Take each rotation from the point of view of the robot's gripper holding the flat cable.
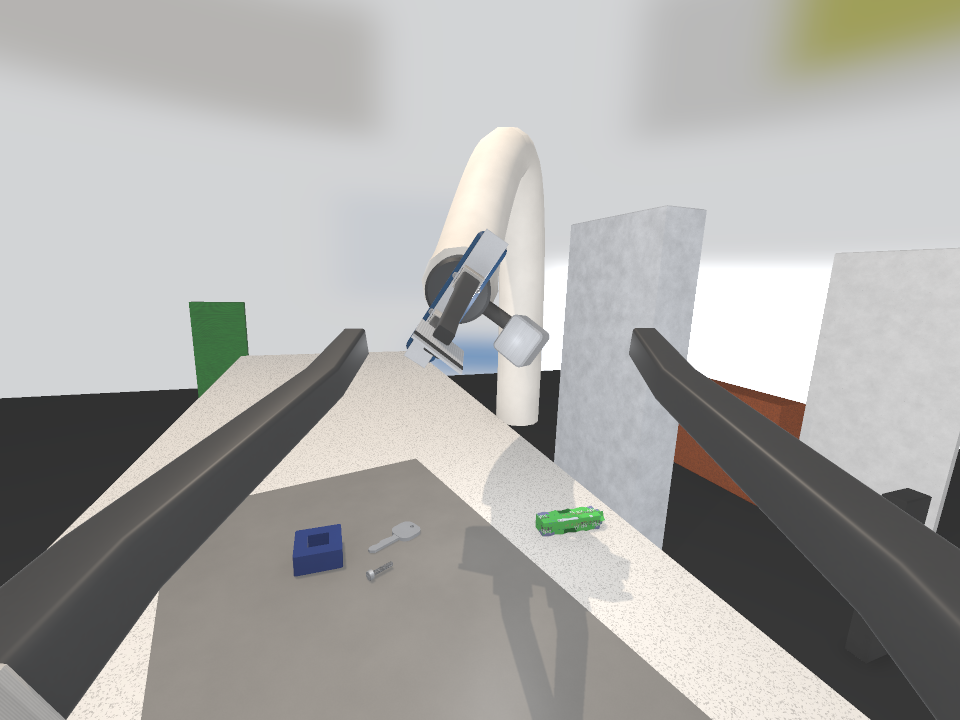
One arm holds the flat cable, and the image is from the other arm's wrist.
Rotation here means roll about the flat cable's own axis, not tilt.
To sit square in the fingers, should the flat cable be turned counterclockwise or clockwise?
Clockwise
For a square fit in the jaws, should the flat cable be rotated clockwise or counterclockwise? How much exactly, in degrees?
4.9° clockwise
